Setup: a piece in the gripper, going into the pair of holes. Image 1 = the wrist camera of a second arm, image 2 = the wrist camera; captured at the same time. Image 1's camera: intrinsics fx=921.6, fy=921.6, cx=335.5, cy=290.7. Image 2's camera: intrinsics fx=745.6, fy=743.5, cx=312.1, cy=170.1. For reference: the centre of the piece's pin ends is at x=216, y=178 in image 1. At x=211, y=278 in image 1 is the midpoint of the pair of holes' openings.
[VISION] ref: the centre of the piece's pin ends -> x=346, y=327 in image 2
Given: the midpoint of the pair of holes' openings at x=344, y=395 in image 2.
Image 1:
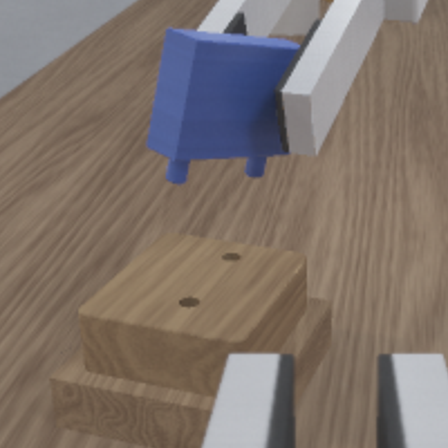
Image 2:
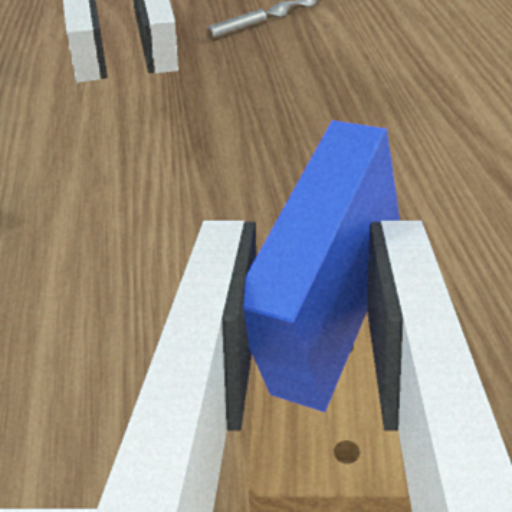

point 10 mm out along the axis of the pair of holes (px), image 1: x=210, y=247
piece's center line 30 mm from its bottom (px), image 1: x=237, y=74
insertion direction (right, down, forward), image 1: [-0.03, 0.88, 0.47]
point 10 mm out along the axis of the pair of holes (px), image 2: x=345, y=368
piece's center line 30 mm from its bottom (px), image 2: x=323, y=241
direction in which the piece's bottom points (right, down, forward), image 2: [0.17, 0.69, 0.71]
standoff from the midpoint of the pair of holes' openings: 30 mm
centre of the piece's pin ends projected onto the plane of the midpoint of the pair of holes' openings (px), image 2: x=342, y=412
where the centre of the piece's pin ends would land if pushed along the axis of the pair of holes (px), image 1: x=219, y=271

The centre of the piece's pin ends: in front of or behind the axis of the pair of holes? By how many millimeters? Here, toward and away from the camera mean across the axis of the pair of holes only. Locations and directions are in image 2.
in front, 5 mm

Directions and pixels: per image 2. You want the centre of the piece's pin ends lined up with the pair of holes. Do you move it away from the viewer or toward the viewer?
away

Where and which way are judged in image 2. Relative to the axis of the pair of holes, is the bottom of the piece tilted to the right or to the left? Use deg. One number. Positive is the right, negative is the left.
+9.4

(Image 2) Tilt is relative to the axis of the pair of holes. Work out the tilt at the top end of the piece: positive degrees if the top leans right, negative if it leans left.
-9.4°

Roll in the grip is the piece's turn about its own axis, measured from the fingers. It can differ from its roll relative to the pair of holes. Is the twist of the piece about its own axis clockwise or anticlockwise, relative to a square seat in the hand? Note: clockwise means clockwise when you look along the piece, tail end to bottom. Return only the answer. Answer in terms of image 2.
clockwise

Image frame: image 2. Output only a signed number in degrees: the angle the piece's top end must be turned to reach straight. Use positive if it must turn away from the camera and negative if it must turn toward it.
10.1

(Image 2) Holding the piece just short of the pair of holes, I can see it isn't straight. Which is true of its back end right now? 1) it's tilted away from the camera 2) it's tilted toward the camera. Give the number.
2

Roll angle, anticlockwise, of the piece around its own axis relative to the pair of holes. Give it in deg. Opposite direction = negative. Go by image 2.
-23.7

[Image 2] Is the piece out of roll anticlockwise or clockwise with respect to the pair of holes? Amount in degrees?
clockwise, 23.7°
